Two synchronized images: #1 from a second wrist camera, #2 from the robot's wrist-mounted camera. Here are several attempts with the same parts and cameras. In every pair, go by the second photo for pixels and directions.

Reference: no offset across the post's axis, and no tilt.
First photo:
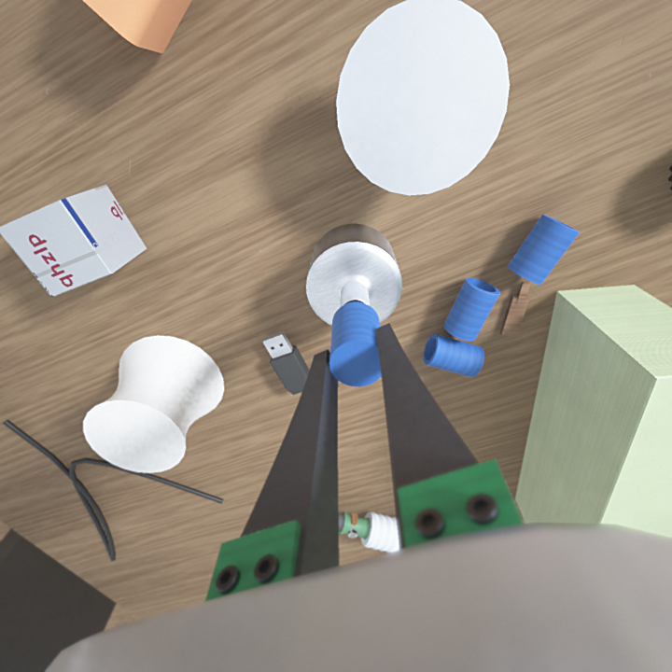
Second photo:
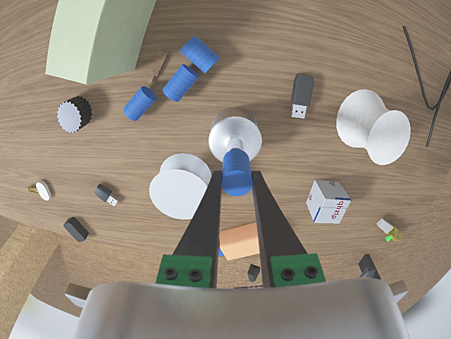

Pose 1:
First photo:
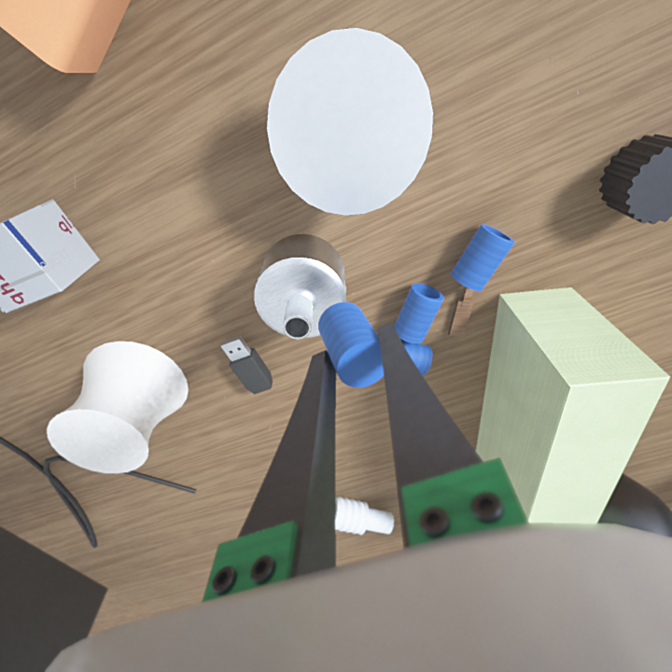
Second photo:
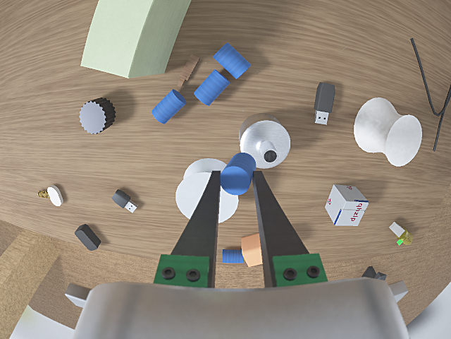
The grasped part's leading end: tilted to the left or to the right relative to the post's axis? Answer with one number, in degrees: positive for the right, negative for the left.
11
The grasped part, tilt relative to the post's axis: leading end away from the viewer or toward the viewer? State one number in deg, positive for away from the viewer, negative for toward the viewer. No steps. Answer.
9
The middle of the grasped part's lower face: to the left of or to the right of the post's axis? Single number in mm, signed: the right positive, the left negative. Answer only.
-20
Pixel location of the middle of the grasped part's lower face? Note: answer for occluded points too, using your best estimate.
[243, 164]
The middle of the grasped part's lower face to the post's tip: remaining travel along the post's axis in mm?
12 mm

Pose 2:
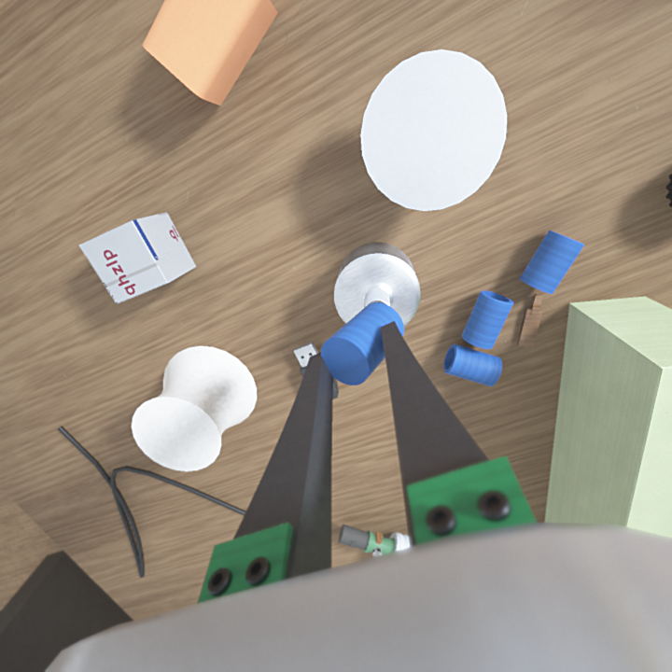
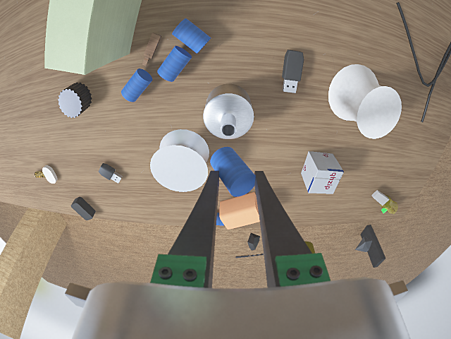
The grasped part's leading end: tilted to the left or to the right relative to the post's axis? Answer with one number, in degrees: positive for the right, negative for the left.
-28
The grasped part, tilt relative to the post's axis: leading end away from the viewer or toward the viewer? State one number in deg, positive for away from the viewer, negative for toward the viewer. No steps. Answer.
-5
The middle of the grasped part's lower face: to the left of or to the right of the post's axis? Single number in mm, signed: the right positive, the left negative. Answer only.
-4
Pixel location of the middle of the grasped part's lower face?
[222, 157]
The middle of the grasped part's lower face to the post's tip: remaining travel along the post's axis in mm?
28 mm

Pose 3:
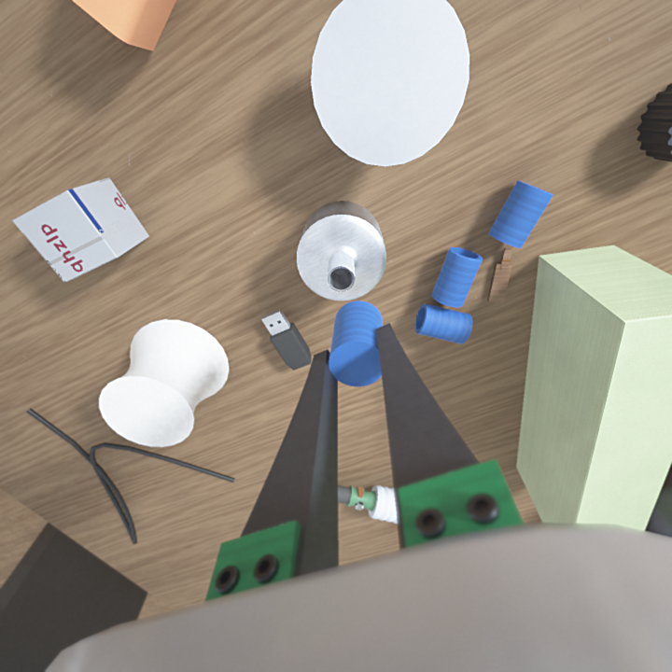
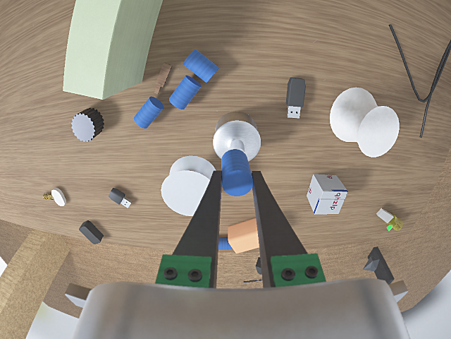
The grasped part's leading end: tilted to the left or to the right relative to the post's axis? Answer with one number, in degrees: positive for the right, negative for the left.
-3
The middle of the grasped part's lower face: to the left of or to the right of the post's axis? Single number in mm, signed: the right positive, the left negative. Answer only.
-3
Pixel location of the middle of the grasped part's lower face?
[234, 160]
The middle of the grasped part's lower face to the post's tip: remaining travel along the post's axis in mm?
25 mm

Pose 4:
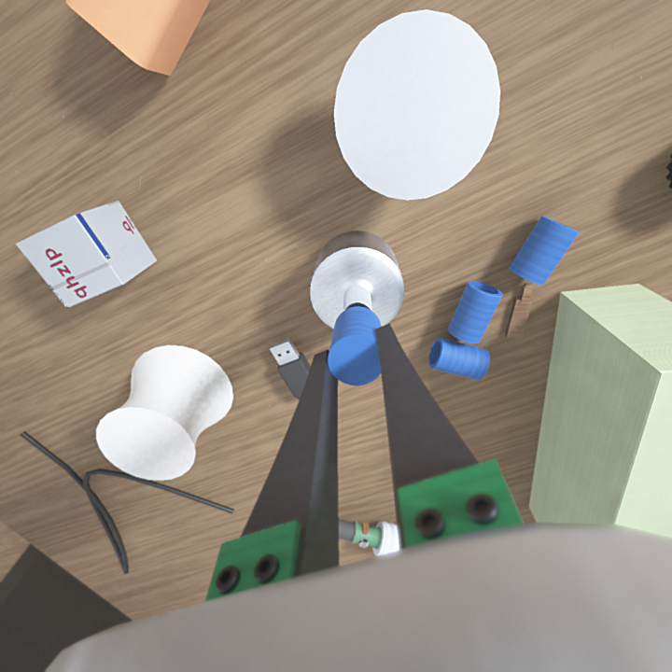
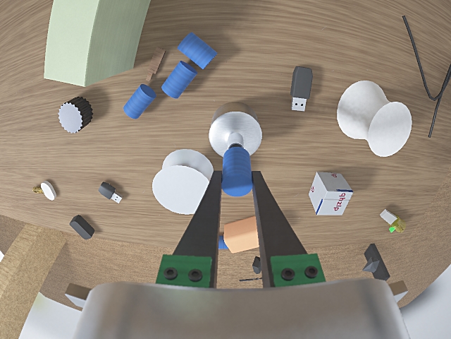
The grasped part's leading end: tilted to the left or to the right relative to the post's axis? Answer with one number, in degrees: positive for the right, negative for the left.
1
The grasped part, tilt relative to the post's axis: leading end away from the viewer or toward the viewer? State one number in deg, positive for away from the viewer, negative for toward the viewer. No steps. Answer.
-6
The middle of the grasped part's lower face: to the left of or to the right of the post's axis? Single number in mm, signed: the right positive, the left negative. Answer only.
0
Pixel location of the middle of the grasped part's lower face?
[236, 157]
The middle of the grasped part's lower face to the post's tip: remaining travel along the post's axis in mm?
11 mm
